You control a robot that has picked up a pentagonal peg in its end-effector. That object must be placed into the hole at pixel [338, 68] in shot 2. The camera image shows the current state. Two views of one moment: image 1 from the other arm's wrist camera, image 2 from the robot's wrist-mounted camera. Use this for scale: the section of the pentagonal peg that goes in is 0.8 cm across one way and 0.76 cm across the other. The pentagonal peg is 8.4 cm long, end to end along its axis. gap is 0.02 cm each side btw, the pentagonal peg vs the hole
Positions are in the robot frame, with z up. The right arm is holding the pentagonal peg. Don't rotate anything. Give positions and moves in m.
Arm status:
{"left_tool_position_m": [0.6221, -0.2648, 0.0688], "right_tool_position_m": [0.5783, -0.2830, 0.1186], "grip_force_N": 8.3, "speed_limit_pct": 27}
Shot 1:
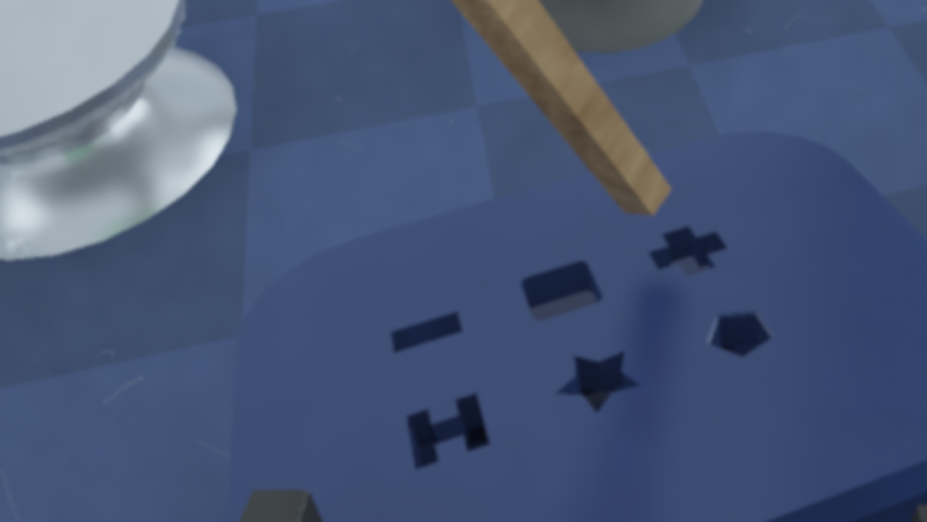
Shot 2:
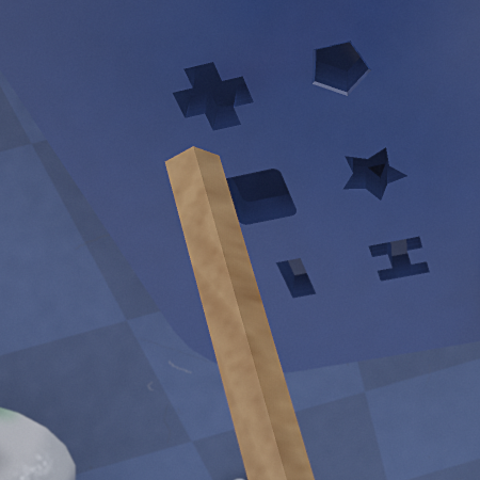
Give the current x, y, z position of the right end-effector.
[0.5783, -0.2830, 0.1186]
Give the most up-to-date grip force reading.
8.3 N
